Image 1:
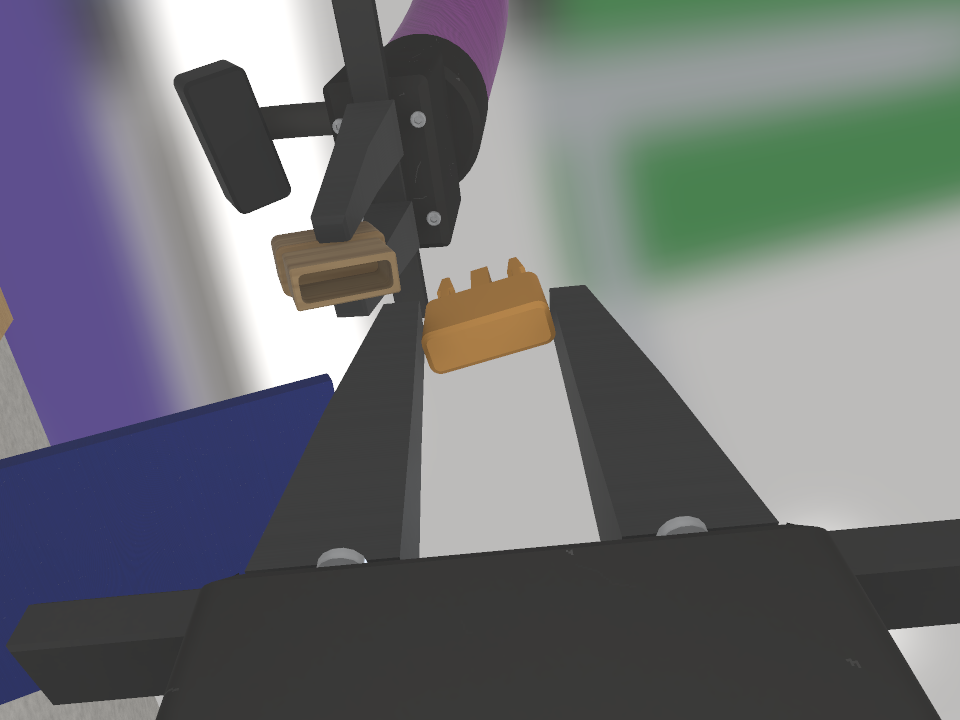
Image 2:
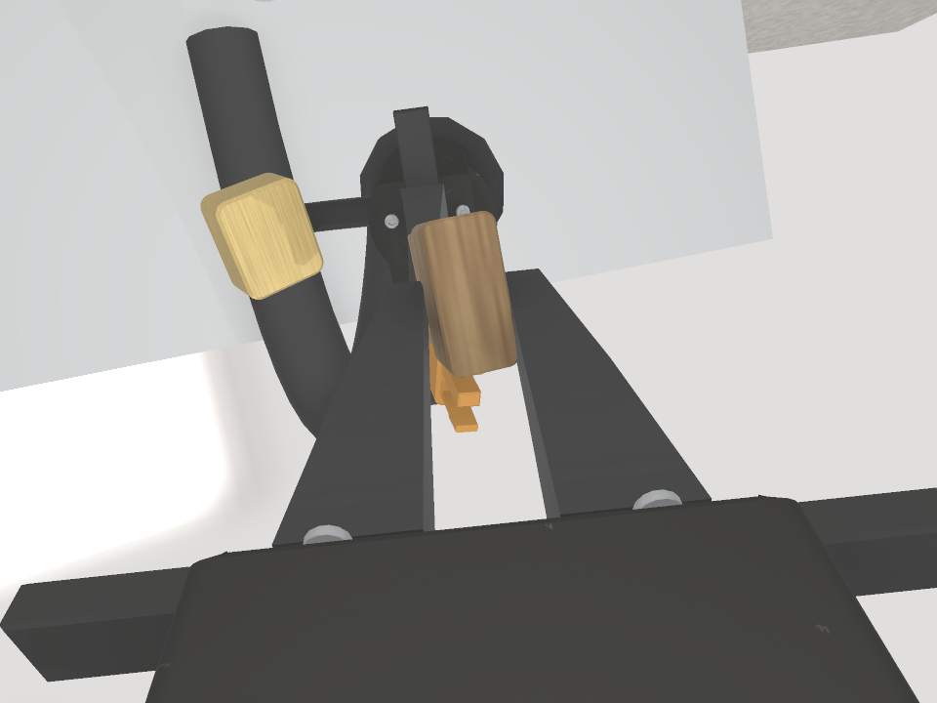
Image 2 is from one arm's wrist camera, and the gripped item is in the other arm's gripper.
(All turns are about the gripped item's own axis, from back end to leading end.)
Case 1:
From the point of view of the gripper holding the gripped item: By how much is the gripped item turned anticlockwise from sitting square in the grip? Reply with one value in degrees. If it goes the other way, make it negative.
12
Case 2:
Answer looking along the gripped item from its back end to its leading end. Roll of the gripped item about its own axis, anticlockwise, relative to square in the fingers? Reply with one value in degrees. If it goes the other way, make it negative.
12
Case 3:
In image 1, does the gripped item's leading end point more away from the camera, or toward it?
away
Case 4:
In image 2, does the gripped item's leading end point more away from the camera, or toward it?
toward
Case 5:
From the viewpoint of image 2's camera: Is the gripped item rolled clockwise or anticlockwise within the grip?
clockwise
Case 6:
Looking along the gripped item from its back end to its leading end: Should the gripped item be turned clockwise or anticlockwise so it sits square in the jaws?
clockwise
